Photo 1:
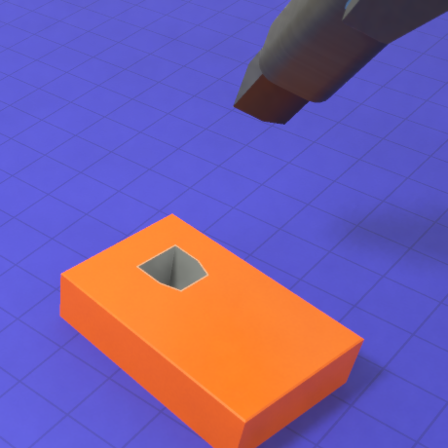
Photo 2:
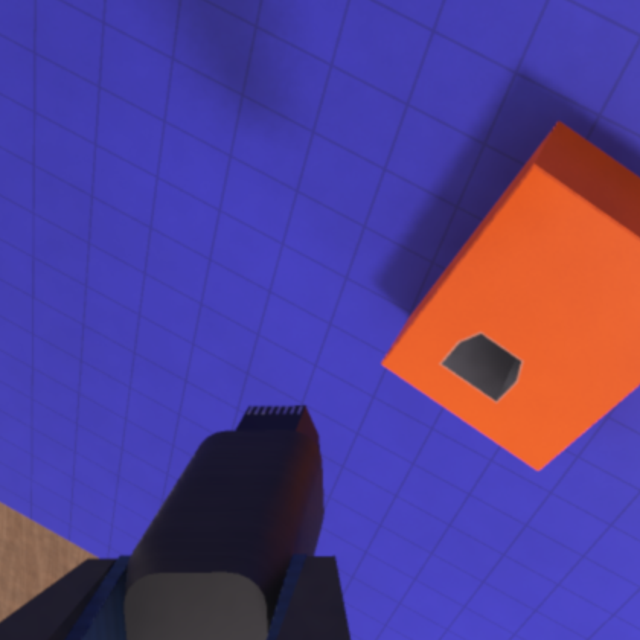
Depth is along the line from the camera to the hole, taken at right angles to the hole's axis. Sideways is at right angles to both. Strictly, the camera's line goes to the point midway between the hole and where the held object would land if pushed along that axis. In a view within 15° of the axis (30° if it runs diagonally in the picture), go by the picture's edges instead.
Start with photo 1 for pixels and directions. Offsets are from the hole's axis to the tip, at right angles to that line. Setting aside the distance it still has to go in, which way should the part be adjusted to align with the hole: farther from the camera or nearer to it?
Nearer
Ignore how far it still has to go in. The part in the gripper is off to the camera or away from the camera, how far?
Away from the camera, 23.0 mm.
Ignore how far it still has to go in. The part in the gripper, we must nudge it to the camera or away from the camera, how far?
To the camera, 23.0 mm.
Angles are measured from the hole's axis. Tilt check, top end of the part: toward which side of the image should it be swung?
Left
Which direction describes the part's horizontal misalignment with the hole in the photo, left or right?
Right
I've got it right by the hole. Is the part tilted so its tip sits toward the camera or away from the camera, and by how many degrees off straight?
Tip away from the camera, 24°
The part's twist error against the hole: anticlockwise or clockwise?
The twist error is anticlockwise.
